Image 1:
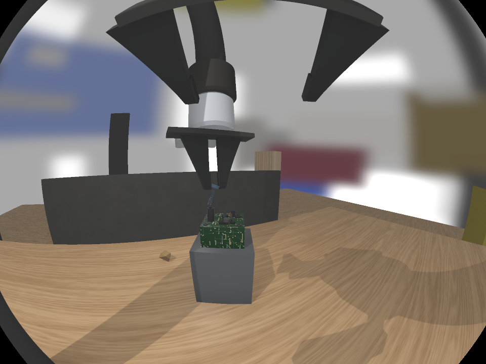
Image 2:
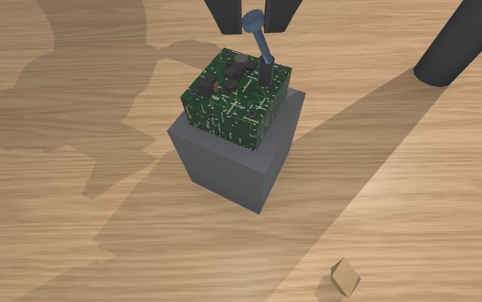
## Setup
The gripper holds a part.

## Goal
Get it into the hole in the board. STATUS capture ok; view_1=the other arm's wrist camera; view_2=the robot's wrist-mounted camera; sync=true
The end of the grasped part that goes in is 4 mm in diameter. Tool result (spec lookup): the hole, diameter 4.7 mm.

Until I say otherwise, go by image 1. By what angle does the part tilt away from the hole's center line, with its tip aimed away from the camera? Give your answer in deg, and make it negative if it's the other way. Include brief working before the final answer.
If it were straight, the part would be seen about 75° from end-on
It's seen about 86° from end-on
Its tail end leans 86 - 75 = 11° further from the camera, so its tip points nearer to the camera
So: -11

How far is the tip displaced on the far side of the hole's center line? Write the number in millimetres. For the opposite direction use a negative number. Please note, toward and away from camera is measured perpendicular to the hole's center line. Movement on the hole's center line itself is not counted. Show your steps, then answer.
Image 1: tip at (208,204), hole at (210,207)
Image 2: tip at (269,61), hole at (266,59)
Let g be the gap along the axis, d the offset away from image 1's camera, and s the offset to the right in image 1
s ≈ -2.1 mm
In image 1 it looks 3.3 mm out along the axis: 0.96 g + 0.27 d = 3.3
In image 2 it looks -0.9 mm out along the axis: 0.8 g - 0.58 d + 0.12 s = -0.9
Solving: g = 2.3 mm, d = 4.2 mm
So: 4.2

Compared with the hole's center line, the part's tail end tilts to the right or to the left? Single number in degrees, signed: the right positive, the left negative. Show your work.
Tip at (208,204)
20 mm back along its center line: (214,188)
If it were straight, that would be at (208,187)
The difference has a component of 6.0 px to the right
At about 0.9 px/mm, that's 6.0 / 0.9 = 6.7 mm
Its tail end leans asin(6.7 / 20) = 20° that way, so its tip points to the left
So: 20
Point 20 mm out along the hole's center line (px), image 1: (210,189)
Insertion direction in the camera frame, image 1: [-0.02, 0.99, 0.13]
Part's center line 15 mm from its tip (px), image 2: (258,35)
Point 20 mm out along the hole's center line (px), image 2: (269,18)
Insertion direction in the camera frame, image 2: [0.03, 0.53, 0.85]
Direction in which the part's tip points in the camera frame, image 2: [0.39, 0.43, 0.81]
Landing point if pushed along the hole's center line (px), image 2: (268,65)
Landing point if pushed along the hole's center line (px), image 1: (208,206)
